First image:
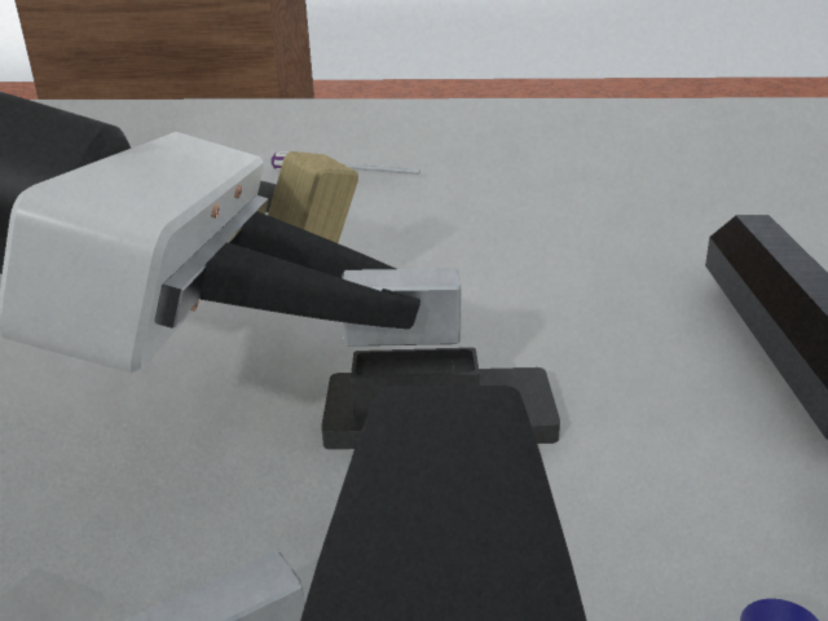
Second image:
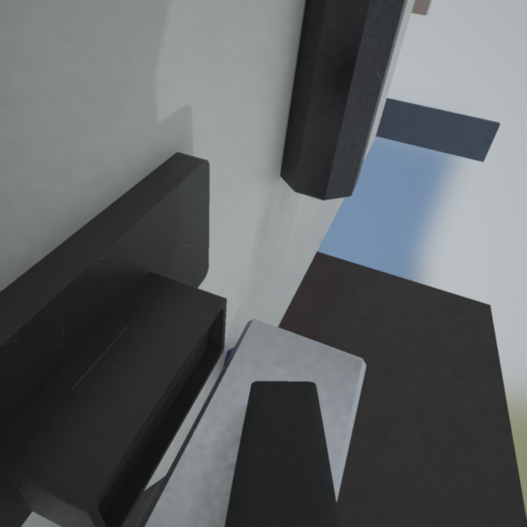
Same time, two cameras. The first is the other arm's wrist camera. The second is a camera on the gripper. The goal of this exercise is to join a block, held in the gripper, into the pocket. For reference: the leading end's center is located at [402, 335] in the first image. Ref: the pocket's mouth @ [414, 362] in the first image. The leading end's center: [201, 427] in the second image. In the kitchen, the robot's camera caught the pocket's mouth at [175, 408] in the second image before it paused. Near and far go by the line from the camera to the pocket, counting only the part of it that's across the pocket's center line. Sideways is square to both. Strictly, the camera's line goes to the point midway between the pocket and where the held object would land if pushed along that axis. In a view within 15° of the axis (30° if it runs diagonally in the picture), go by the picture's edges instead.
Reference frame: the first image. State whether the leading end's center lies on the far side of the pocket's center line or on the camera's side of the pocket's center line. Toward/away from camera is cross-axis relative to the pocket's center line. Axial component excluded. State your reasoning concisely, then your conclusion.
The first image: leading end at [402, 335], pocket at [414, 362]
The second image: leading end at [201, 427], pocket at [175, 408]
Let g be the gap along the axis, d the offset away from the first image's camera, and s the offset to the right in the first image
s ≈ -4.2 mm
In the first image it looks 10.0 mm out along the axis: 0.86 g + 0.51 d = 10.0
In the second image it looks 5.5 mm out along the axis: 0.96 g - 0.26 d + 0.12 s = 5.5
Solving: g = 7.9 mm, d = 6.2 mm
So: far side
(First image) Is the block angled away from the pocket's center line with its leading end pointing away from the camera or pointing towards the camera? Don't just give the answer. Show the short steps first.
Leading end at [402, 335]
20 mm back along its center line: [400, 287]
If it were straight, that would be at [400, 286]
The difference has a component of 0.8 px towards the camera
At about 1.19 px/mm, that's 0.8 / 1.19 = 0.7 mm
Its tail end leans asin(0.7 / 20) = 2° that way, so its leading end points away from the camera
So: away
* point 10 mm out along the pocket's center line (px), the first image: [413, 338]
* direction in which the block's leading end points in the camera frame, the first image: [0.02, 0.88, 0.48]
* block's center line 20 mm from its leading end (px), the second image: [311, 475]
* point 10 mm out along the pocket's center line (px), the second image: [222, 427]
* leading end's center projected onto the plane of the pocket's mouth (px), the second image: [161, 410]
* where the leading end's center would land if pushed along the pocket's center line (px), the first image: [403, 353]
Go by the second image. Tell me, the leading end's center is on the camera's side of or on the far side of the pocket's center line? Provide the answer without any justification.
camera's side
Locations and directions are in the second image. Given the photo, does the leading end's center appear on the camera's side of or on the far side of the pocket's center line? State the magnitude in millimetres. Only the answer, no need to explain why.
camera's side, 7.5 mm
